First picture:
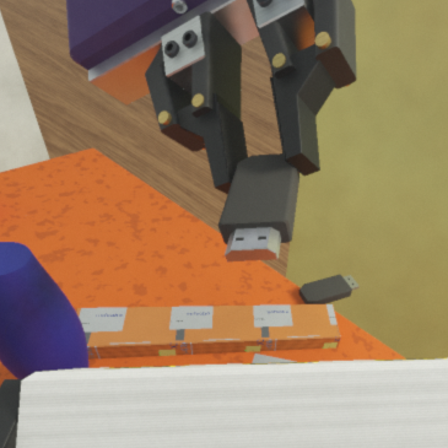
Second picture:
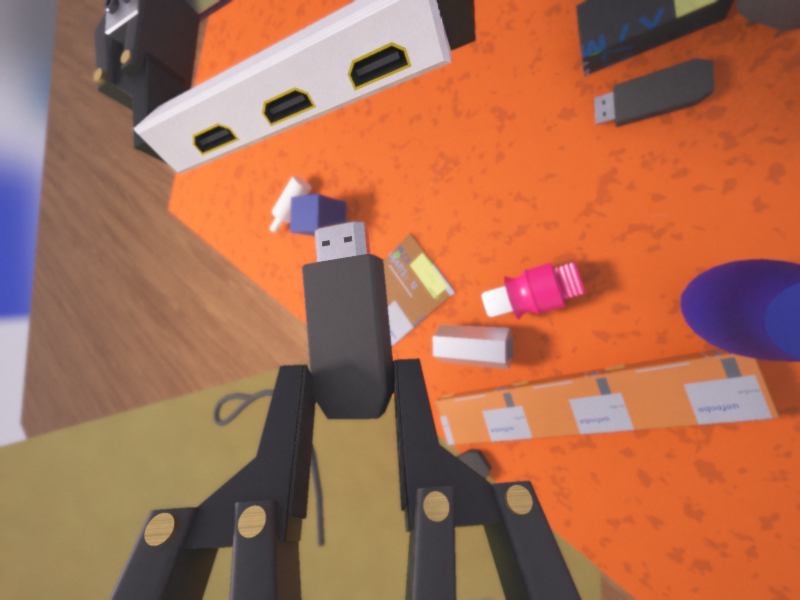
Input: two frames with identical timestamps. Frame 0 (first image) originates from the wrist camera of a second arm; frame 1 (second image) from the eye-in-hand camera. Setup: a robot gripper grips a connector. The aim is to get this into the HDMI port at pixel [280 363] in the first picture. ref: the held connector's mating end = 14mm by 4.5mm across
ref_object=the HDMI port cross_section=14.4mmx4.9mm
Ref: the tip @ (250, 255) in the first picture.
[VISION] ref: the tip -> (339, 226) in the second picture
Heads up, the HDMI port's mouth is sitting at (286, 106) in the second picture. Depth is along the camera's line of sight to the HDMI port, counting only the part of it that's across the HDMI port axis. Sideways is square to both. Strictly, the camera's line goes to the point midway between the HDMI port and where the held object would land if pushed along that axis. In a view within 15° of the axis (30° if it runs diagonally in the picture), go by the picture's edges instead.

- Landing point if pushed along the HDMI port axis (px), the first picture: (249, 361)
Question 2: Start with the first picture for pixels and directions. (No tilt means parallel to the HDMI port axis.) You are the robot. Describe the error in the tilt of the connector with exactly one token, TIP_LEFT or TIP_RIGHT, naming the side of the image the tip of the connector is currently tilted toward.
TIP_LEFT
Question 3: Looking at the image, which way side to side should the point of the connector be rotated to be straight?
Right
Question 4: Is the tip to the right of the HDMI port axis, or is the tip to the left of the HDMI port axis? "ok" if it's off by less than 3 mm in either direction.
Left
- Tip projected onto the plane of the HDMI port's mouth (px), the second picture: (358, 165)
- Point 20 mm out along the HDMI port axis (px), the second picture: (260, 145)
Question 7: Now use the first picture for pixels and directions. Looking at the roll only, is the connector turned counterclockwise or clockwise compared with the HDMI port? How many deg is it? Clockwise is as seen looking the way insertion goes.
Clockwise, 5°
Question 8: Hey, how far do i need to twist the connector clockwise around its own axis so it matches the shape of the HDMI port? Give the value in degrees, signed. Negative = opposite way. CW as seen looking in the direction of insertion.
-5
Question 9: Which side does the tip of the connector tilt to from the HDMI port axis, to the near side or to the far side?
Near side
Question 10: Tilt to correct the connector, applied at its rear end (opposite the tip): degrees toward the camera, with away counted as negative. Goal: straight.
34°
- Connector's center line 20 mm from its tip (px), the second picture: (346, 303)
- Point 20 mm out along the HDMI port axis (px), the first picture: (280, 268)
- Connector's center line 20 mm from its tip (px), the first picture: (260, 210)
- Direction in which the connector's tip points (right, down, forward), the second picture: [-0.10, -0.99, 0.06]
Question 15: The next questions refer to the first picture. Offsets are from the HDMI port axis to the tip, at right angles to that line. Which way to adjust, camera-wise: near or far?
Near.
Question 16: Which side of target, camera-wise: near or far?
Far.
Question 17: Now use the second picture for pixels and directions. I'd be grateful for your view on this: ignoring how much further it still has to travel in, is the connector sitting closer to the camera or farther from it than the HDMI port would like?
farther
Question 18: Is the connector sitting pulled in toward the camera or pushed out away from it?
Pushed out away from the camera, 4 mm.
